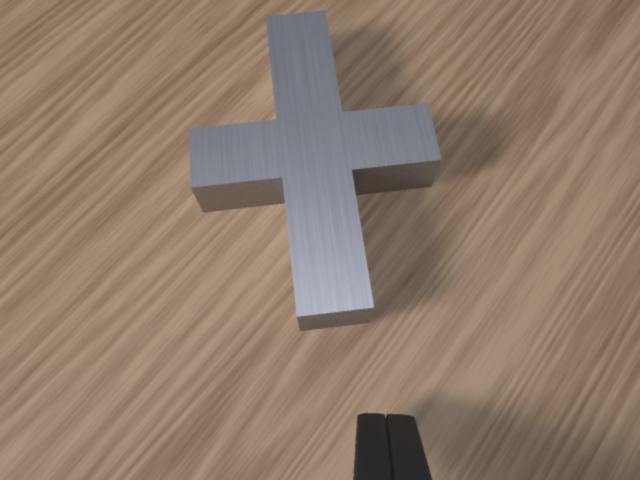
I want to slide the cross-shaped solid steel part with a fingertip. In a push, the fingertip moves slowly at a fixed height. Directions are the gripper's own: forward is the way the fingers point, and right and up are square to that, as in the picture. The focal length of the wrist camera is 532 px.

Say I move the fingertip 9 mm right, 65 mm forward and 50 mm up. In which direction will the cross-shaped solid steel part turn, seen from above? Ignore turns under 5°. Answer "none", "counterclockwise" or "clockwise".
counterclockwise

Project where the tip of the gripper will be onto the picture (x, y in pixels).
(415, 103)

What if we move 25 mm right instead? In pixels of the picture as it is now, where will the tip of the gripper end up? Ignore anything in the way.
(504, 427)

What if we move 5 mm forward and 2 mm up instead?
(383, 398)
